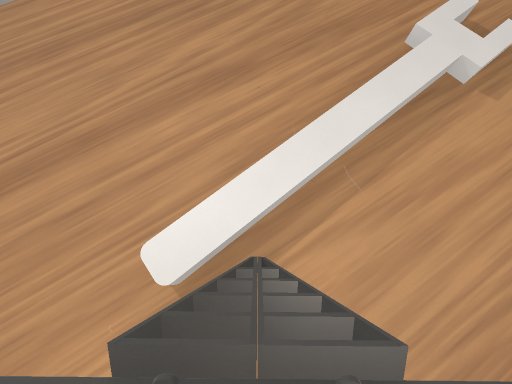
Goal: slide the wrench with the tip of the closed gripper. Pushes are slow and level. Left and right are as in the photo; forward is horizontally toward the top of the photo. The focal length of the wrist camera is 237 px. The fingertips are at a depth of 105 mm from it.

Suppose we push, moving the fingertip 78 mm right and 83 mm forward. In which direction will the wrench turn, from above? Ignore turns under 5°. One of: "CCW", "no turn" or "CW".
no turn

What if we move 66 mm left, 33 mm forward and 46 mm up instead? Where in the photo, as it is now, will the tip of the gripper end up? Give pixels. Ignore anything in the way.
[45, 152]

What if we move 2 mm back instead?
[257, 273]

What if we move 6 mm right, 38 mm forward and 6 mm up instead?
[269, 184]
